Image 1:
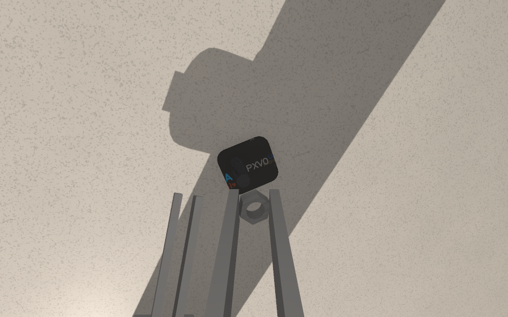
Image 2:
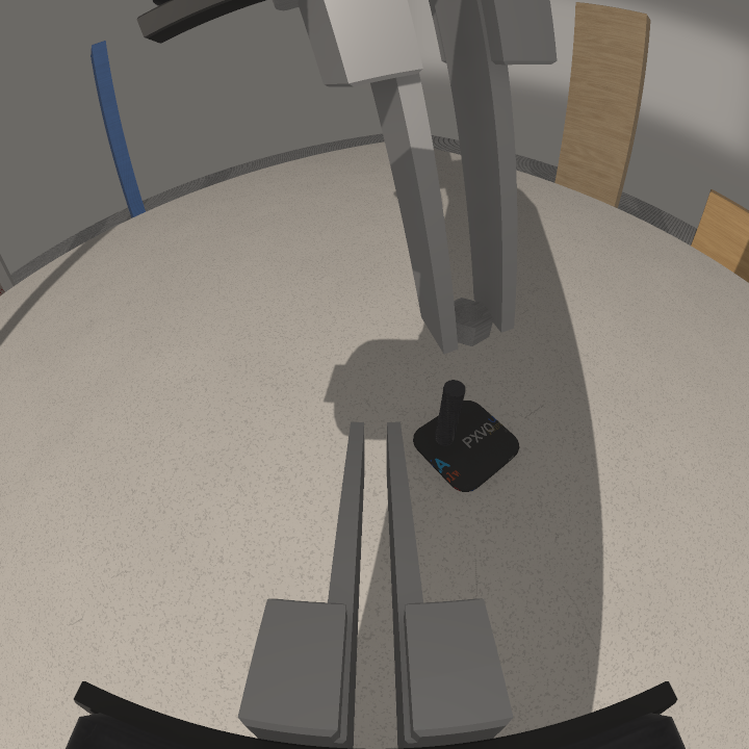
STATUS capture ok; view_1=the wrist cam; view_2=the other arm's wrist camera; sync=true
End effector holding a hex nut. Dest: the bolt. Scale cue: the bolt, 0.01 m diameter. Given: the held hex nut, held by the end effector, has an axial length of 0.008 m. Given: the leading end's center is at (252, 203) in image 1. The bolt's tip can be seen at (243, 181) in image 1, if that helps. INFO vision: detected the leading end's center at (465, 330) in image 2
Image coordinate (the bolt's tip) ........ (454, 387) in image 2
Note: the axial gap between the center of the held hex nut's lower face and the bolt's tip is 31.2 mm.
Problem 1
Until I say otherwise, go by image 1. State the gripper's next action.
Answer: It's lined up and straight, so push it straight on.
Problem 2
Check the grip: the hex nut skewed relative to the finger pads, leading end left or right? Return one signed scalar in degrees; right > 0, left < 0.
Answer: -12
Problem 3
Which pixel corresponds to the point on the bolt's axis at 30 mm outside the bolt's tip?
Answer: (252, 202)
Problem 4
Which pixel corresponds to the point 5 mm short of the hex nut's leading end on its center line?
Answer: (254, 207)
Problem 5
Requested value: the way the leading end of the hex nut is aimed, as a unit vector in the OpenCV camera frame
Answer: [-0.20, -0.34, 0.92]
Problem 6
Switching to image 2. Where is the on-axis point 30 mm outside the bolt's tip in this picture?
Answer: (465, 333)
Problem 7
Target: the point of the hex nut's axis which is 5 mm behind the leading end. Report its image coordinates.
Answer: (467, 319)
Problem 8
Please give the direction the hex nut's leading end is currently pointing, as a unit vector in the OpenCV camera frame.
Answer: [0.02, 0.68, 0.73]
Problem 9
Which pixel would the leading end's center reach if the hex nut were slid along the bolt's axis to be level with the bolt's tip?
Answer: (454, 387)
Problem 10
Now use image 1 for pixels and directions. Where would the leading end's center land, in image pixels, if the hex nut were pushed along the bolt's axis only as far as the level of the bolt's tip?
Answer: (243, 181)
